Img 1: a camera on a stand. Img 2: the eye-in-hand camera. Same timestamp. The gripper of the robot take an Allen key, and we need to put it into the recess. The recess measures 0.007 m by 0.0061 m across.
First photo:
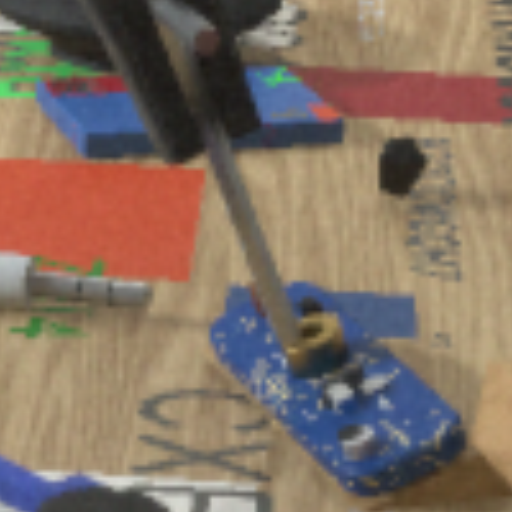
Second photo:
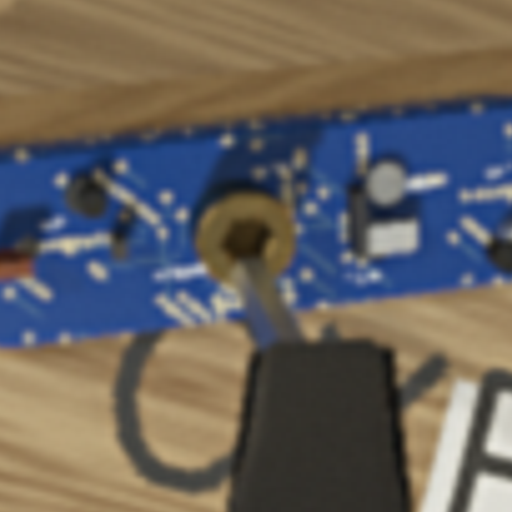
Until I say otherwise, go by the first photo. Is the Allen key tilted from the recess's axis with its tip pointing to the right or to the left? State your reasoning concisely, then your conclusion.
Tip at (289, 339)
50 mm back along its center line: (214, 143)
If it were straight, that would be at (221, 143)
The difference has a component of 6.3 px to the left
At about 4.72 px/mm, that's 6.3 / 4.72 = 1.3 mm
Its back end leans asin(1.3 / 50) = 1° that way, so its tip points to the right
Answer: Right
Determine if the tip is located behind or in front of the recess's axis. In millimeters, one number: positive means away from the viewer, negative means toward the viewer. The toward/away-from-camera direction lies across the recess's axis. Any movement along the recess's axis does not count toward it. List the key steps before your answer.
The first photo: tip at (289, 339), recess at (309, 330)
The second photo: tip at (250, 275), recess at (247, 242)
Let g be the gap along the axis, d the offset away from the first photo's camera, and s the offset to the right in the first photo
s ≈ -4.6 mm
In the first photo it looks -0.3 mm out along the axis: 0.88 g + 0.47 d = -0.3
In the second photo it looks 4.0 mm out along the axis: 0.34 g - 0.63 d - 0.7 s = 4.0
Solving: g = 0.2 mm, d = -1.1 mm
Answer: -1.1
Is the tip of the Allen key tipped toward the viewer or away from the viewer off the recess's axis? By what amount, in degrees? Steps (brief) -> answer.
If it were straight, the Allen key would be seen about 62° from end-on
It's seen about 63° from end-on
Its back end leans 63 - 62 = 1° away from the viewer, so its tip points toward the viewer
Answer: Toward, 1°
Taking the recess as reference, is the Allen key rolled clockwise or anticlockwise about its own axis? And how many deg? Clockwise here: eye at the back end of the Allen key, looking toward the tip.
Unclear from this view: probably between 10° clockwise and 18° anticlockwise. I'd look again from closer, or from another side.
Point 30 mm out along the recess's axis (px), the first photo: (269, 215)
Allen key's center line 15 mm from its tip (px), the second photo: (269, 313)
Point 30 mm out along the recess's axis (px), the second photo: (296, 313)
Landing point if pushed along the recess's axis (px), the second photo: (249, 274)
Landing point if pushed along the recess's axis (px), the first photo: (290, 340)
